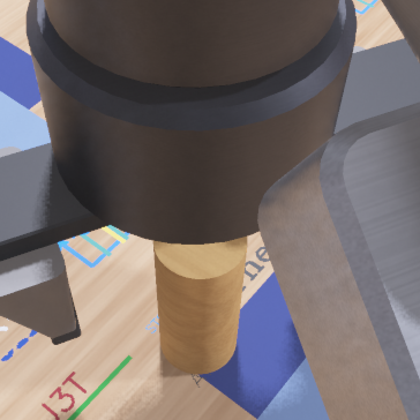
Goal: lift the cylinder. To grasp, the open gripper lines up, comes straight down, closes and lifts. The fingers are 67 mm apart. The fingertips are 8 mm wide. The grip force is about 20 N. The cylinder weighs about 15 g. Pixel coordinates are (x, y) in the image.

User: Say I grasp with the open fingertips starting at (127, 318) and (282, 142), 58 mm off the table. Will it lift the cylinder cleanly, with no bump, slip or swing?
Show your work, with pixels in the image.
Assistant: Way in: clear.
Between the pads: nothing. They close 3 mm short of it.
Answer: No
